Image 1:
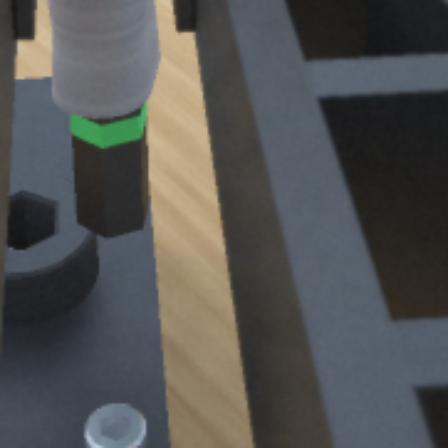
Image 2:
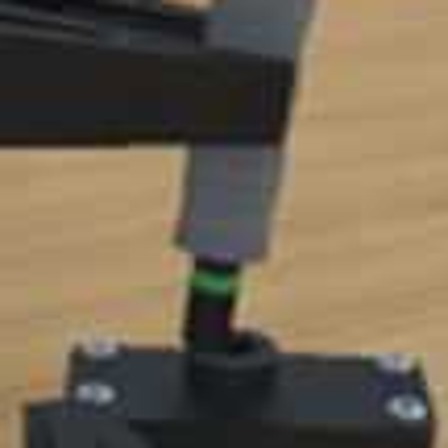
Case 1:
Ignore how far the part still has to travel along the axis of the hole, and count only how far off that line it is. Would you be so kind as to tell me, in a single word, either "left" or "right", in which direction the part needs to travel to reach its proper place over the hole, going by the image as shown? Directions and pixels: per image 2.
right

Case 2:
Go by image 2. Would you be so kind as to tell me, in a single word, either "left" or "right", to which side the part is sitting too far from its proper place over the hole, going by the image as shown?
left

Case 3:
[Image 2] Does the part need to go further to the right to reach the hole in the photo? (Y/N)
Y

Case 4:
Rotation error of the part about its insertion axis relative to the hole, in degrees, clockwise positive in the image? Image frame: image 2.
+12

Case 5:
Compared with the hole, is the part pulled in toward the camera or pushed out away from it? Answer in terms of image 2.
Pulled in

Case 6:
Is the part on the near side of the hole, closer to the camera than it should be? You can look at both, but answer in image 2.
Yes

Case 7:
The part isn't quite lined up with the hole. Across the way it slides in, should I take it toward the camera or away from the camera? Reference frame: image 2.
away

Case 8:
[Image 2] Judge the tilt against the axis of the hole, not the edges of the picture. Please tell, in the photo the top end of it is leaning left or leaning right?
right
